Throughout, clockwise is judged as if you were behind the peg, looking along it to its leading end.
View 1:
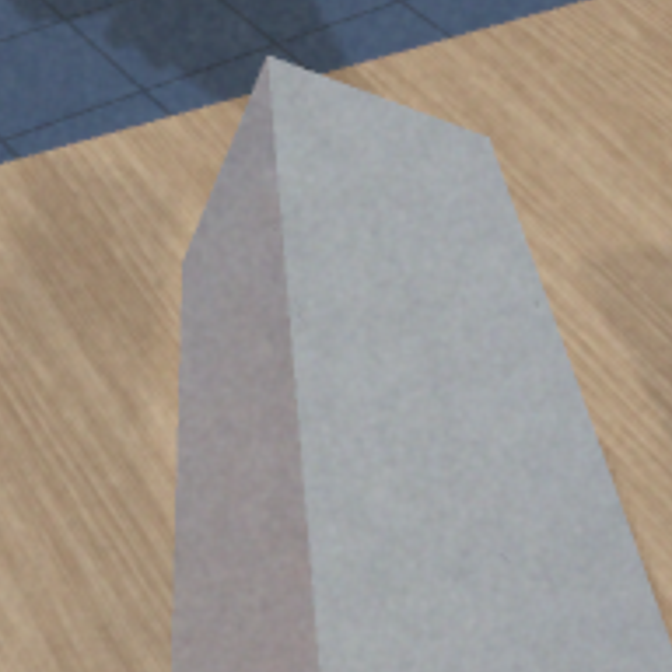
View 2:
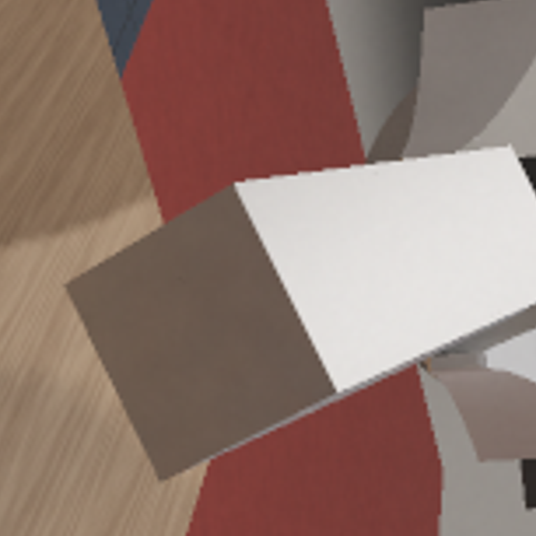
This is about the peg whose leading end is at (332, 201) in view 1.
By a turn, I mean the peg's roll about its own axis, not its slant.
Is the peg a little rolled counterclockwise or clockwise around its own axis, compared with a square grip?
clockwise
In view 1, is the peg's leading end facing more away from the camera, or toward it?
away
